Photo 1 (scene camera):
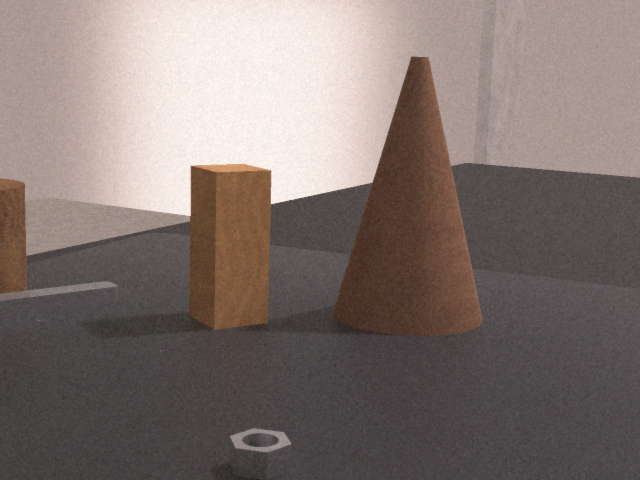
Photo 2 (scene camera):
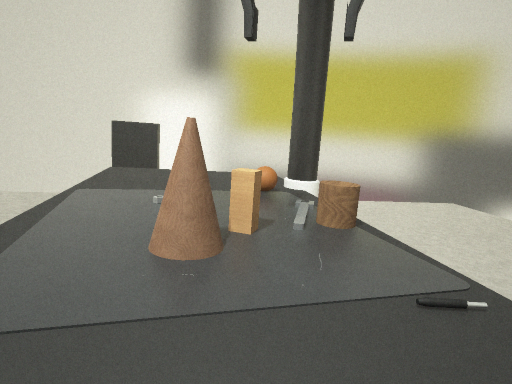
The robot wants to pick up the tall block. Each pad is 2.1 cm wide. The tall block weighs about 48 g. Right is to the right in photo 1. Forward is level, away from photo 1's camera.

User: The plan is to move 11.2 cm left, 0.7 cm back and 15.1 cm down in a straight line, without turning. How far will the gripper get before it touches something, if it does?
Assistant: All the way
